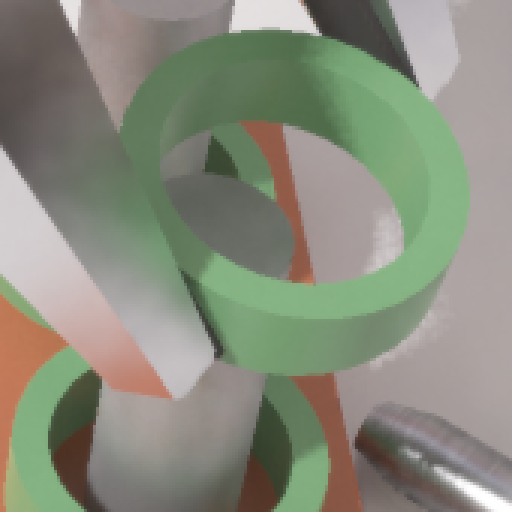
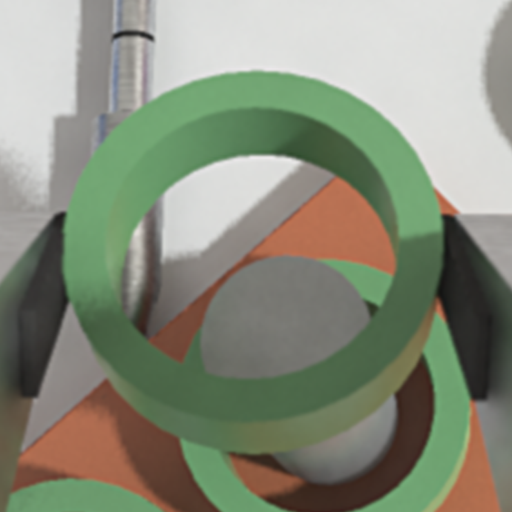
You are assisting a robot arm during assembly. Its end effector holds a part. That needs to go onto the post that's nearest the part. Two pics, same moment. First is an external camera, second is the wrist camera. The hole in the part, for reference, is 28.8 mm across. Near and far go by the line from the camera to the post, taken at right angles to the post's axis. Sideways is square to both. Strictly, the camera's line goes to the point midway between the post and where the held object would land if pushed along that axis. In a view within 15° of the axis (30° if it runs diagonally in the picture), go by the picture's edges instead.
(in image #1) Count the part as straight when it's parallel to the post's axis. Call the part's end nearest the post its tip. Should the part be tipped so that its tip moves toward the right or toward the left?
Its tip should move toward the right.
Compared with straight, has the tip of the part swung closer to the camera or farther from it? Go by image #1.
farther
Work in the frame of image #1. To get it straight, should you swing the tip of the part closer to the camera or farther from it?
closer
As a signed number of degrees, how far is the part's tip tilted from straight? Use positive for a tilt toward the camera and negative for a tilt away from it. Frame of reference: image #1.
-7°
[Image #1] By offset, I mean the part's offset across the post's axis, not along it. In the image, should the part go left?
Yes
